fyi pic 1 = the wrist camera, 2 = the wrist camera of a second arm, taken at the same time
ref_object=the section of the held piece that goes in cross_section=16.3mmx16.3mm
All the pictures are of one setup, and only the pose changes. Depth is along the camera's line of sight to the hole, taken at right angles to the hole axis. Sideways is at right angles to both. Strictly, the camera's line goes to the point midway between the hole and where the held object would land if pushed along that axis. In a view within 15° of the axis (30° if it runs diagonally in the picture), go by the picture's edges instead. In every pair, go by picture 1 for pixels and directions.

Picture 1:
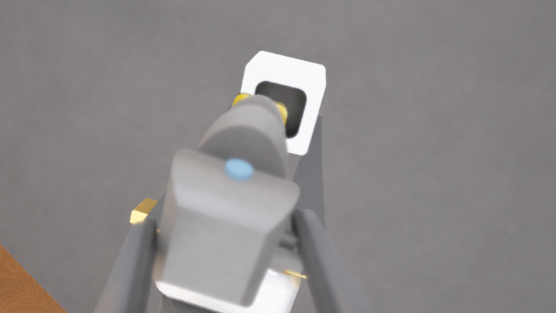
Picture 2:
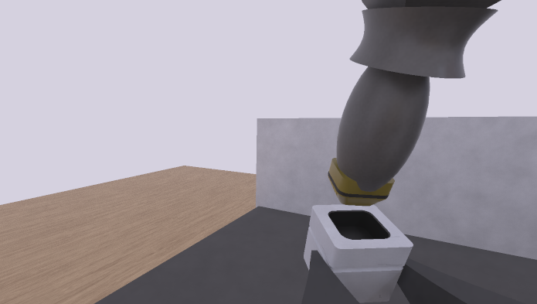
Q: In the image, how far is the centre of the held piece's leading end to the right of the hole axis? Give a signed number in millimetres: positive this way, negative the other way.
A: -4.9

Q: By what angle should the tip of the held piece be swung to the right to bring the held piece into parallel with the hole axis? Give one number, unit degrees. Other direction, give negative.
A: 3

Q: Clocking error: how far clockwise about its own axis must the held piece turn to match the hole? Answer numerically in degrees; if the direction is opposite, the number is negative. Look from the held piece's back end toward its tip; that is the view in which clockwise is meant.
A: -5

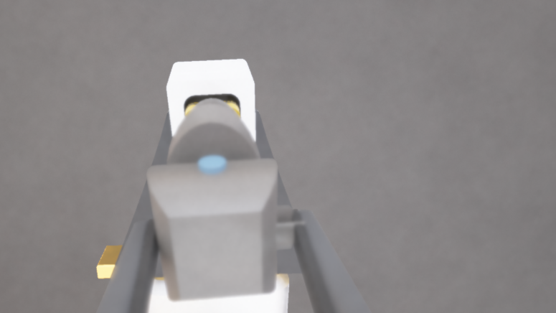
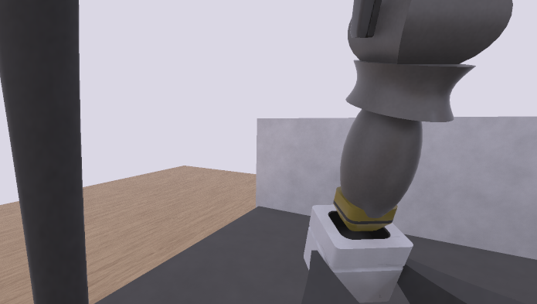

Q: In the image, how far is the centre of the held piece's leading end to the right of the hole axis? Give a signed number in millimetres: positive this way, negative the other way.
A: 0.0

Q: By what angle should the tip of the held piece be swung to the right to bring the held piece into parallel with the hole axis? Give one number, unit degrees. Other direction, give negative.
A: 0

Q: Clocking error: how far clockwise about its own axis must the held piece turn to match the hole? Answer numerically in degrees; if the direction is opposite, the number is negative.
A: 0
